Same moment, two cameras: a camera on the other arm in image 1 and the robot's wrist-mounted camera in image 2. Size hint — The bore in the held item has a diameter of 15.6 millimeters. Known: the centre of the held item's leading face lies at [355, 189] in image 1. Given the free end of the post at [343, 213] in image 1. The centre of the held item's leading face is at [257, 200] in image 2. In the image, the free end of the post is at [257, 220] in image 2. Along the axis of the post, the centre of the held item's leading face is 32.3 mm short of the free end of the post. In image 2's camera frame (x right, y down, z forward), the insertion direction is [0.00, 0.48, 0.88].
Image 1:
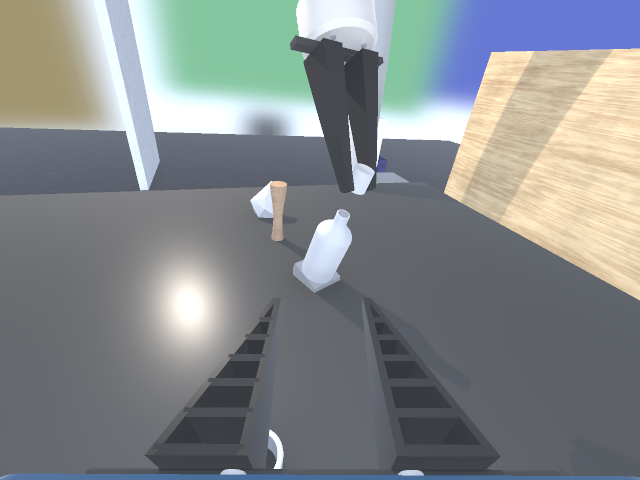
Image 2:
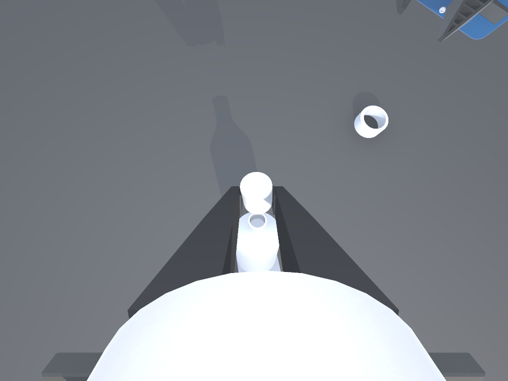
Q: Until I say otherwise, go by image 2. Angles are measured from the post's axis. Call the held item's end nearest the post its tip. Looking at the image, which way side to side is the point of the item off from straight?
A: Right
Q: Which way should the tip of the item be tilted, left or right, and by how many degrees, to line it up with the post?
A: Left, 3 degrees
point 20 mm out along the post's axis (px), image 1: [350, 198]
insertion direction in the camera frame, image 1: [-0.29, 0.68, 0.68]
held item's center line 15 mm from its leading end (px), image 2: [256, 191]
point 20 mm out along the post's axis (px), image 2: [257, 209]
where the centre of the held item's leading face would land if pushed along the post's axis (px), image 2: [257, 219]
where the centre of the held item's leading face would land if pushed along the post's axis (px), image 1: [343, 214]
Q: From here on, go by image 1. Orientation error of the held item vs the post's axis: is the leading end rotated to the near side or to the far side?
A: near side
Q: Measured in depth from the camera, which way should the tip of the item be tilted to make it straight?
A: Away from the camera
